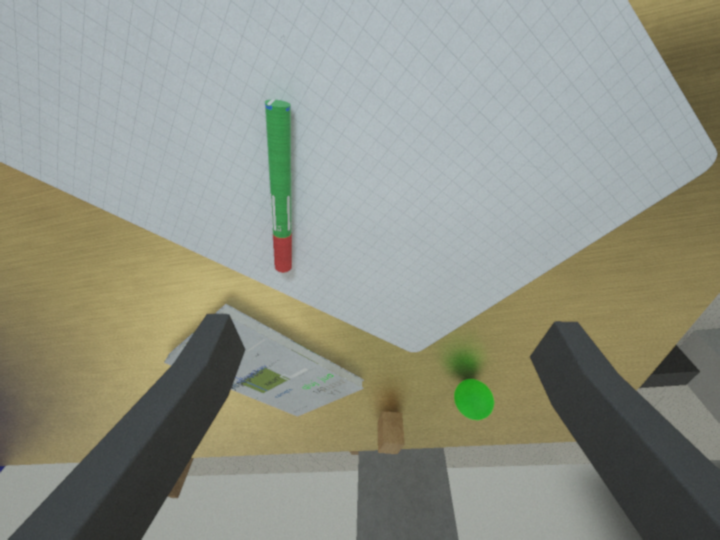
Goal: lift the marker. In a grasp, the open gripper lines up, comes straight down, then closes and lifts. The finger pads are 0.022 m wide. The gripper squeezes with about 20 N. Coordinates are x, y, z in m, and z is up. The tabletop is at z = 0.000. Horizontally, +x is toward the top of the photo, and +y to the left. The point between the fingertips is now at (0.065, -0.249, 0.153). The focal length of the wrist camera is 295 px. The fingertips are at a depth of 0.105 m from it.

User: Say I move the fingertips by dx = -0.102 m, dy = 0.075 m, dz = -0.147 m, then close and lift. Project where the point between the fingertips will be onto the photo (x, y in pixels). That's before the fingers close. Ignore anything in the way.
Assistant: (296, 270)

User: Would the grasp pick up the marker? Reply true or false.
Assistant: true
